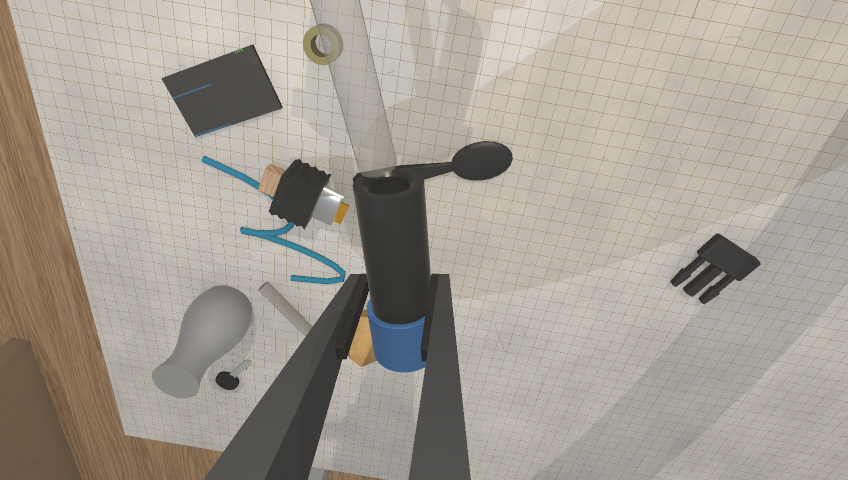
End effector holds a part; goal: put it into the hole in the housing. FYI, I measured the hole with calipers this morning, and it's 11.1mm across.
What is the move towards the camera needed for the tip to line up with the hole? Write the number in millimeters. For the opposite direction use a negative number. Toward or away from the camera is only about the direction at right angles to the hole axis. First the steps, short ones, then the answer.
Tip at [378, 168], hole at [388, 182]
Gap along the axis ≈ 1.6 mm
Pushed straight in, it lands at [379, 174]
Its miss has a component of 9.1 px further from the camera
Scale that way ≈ 1.67 px/mm
Offset = 9.1 / 1.67 = 5.4 mm
=> 5.4

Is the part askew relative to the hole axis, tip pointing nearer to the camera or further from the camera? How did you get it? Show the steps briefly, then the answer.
If it were straight, the part would be seen about 66° from end-on
It's seen about 62° from end-on
Its tail end leans 66 - 62 = 4° nearer to the camera, so its tip points further from the camera
=> further

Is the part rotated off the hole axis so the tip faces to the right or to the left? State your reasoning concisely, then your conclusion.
Tip at [378, 168]
30 mm back along its center line: [347, 49]
If it were straight, that would be at [363, 44]
The difference has a component of 15.7 px to the left
At about 4.54 px/mm, that's 15.7 / 4.54 = 3.5 mm
Its tail end leans asin(3.5 / 30) = 7° that way, so its tip points to the right
=> right

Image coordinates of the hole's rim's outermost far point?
[387, 173]

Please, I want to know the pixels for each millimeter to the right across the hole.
4.0

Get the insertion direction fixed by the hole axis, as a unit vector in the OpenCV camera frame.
[0.06, 0.84, 0.54]

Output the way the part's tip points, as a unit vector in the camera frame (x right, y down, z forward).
[0.17, 0.78, 0.61]
